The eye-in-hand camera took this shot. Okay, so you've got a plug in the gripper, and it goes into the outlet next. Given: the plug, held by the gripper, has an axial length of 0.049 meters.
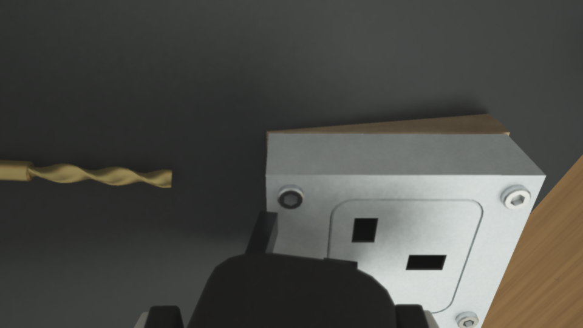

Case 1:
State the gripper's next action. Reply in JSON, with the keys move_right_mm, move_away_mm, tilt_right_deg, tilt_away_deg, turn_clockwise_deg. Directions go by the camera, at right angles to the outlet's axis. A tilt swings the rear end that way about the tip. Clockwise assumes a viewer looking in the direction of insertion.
{"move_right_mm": 21.2, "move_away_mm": 9.6, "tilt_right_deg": 10, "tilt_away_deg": 3, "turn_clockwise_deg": 0}
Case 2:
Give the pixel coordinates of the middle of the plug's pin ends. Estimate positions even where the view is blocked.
[309, 260]
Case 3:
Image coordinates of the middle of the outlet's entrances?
[396, 262]
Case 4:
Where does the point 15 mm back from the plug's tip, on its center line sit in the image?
[300, 311]
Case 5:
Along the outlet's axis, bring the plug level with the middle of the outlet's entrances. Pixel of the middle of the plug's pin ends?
[308, 249]
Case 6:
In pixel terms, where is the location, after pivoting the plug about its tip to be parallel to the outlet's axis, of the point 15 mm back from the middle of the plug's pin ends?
[312, 312]
